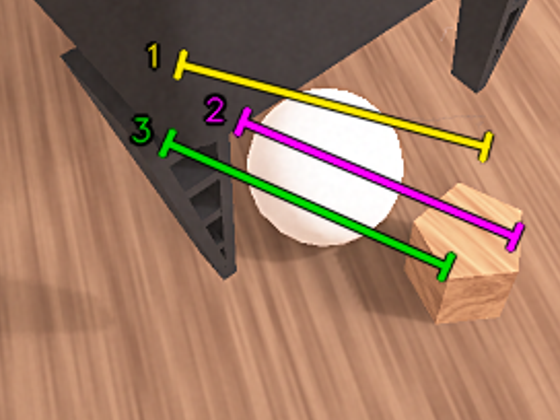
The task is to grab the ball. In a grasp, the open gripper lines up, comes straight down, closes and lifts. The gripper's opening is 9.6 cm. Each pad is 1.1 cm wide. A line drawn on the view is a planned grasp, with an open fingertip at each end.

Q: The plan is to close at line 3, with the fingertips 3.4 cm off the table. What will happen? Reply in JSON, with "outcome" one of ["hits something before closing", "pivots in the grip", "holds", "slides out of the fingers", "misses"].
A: {"outcome": "slides out of the fingers"}
